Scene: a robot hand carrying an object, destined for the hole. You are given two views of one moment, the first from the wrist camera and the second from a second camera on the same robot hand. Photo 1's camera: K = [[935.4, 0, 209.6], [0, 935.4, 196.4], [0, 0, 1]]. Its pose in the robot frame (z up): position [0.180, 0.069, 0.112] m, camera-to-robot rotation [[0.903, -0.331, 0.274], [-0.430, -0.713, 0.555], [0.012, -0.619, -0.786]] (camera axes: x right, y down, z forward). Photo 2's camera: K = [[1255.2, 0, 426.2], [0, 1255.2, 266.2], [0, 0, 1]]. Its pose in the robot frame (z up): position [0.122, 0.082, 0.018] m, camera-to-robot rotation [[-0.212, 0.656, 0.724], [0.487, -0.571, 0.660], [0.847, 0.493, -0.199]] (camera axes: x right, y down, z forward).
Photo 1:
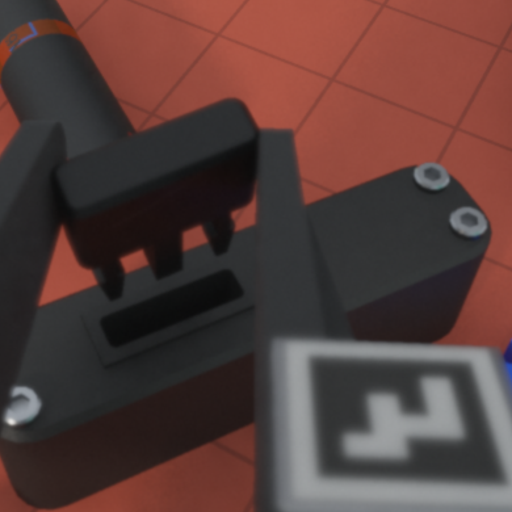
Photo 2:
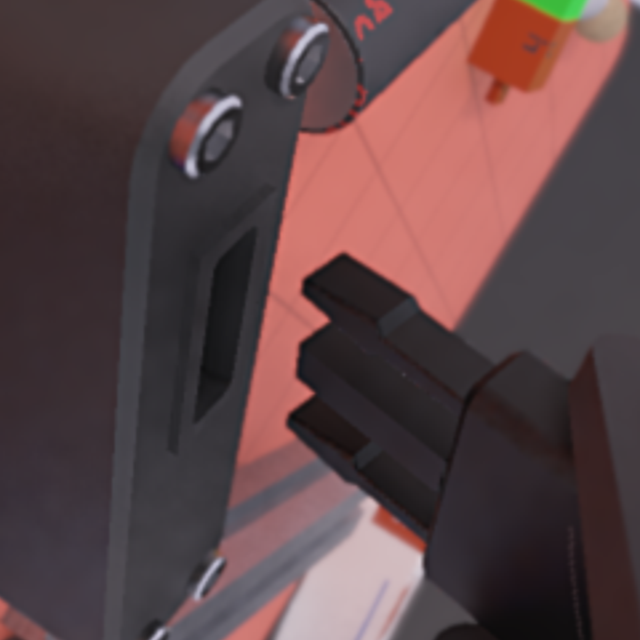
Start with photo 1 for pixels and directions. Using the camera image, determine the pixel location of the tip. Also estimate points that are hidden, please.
[163, 262]
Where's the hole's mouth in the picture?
[172, 307]
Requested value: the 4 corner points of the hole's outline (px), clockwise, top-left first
[97, 318], [229, 266], [246, 295], [111, 350]
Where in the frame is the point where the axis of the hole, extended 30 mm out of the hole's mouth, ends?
[168, 190]
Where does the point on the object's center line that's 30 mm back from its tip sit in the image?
[158, 175]
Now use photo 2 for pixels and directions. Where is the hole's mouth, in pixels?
[223, 330]
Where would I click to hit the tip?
[313, 343]
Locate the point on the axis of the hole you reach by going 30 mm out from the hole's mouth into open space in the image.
[518, 512]
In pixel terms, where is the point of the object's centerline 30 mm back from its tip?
[581, 555]
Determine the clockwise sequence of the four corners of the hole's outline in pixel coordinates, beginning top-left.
[214, 262], [259, 219], [231, 386], [191, 429]
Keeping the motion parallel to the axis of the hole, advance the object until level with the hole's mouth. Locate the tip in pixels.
[251, 305]
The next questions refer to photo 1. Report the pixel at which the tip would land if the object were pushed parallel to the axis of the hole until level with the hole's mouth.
[164, 286]
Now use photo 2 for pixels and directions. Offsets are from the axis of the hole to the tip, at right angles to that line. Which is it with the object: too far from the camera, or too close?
Too far from the camera, 2.8 mm.
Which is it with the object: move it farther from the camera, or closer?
Move it closer to the camera, 2.8 mm.
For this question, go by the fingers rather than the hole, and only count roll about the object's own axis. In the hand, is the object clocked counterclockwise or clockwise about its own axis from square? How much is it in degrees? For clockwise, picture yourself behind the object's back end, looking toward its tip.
Counterclockwise, 28 degrees
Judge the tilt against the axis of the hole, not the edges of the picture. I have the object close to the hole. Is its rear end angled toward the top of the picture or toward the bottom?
Bottom
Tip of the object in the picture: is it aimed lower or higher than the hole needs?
higher
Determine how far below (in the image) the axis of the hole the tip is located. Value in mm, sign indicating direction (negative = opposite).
-3.2
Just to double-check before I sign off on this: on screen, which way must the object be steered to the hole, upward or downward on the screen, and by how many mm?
Downward, 3.2 mm
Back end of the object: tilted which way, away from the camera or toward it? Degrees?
Toward the camera, 11°
